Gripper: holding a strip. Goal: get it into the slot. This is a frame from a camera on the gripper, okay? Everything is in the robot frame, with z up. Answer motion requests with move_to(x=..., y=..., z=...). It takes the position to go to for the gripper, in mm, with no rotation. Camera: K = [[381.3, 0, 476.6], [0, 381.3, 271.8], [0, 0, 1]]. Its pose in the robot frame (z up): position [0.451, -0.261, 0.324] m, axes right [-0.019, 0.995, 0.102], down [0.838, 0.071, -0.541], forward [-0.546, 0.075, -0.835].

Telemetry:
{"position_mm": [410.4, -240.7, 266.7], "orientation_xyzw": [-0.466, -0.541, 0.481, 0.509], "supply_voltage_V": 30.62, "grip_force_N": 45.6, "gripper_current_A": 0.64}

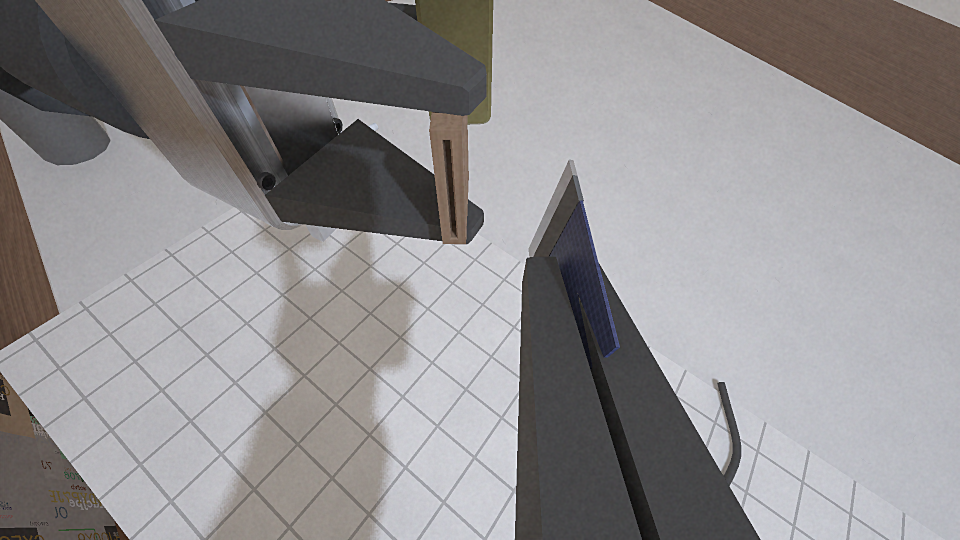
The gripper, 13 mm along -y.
move_to(x=410.4, y=-253.7, z=266.7)
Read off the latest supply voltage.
30.62 V
